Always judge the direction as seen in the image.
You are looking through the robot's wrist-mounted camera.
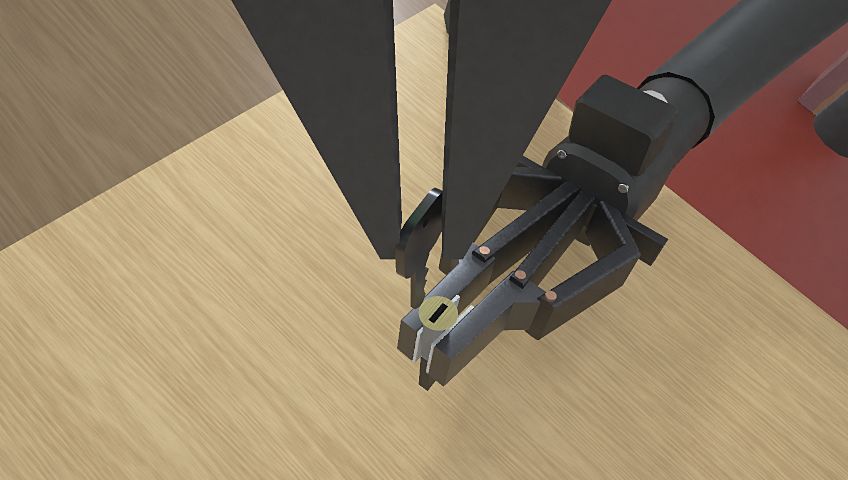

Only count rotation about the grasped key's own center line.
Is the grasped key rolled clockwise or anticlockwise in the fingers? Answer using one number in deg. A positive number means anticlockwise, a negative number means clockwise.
-31

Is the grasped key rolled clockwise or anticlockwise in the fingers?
Clockwise
